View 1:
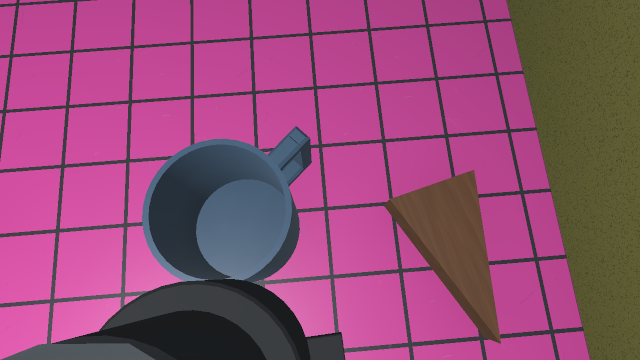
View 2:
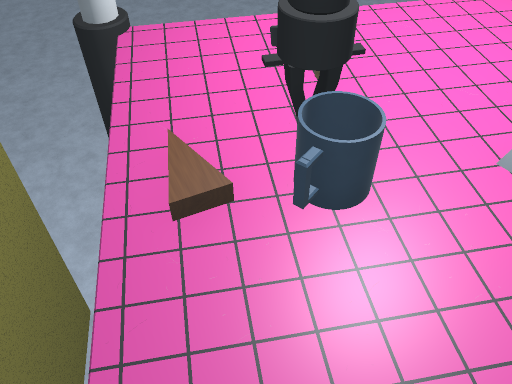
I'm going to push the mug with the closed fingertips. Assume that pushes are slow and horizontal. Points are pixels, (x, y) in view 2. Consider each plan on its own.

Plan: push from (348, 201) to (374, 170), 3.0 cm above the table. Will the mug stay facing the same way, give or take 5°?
No.

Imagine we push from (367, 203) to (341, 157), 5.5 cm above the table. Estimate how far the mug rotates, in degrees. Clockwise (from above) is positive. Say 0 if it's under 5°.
0

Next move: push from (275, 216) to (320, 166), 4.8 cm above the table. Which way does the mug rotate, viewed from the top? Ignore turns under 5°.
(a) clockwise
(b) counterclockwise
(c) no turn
c
